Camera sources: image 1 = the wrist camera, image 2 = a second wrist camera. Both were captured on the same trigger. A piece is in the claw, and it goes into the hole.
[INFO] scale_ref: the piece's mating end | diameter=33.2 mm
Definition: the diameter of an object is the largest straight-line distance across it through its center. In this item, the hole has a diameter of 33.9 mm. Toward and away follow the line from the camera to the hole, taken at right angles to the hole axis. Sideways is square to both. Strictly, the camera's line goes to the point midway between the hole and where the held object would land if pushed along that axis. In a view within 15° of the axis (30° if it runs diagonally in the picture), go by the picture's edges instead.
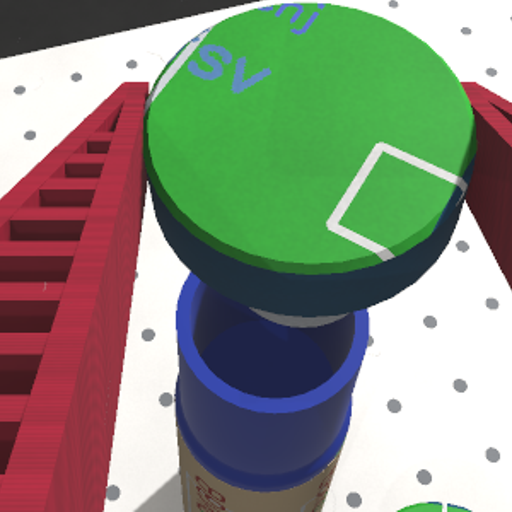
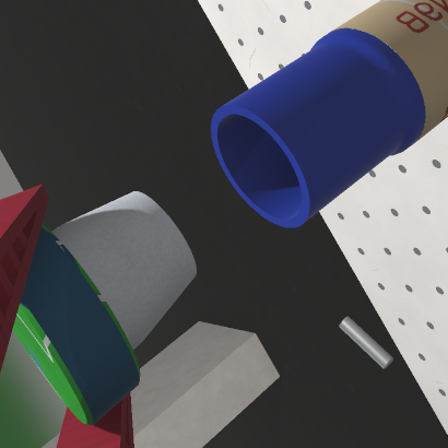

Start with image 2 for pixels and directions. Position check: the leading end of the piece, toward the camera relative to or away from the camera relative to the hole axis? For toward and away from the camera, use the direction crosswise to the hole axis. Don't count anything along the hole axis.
toward

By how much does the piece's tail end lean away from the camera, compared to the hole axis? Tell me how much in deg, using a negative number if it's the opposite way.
+1

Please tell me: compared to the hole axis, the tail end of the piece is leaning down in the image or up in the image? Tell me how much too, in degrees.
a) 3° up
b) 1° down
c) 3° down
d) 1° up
c
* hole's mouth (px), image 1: [272, 317]
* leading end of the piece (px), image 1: [300, 256]
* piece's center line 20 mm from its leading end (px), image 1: [303, 194]
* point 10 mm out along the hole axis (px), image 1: [274, 295]
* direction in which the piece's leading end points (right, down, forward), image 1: [0.05, 0.60, 0.80]
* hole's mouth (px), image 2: [257, 167]
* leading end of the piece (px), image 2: [161, 234]
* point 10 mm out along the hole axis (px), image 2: [231, 185]
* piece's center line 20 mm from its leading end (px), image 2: [98, 284]
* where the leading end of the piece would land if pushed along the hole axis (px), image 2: [266, 161]
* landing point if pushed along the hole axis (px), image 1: [287, 343]

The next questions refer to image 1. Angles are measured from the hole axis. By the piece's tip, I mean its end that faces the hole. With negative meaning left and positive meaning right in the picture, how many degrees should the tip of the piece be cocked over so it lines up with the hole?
-3°

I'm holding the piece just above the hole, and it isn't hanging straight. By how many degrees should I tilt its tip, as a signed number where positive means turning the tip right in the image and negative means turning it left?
-3°

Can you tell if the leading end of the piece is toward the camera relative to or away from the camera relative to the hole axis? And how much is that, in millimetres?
5 mm toward

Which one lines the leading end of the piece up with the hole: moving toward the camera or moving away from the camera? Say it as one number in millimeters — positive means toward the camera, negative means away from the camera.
-5
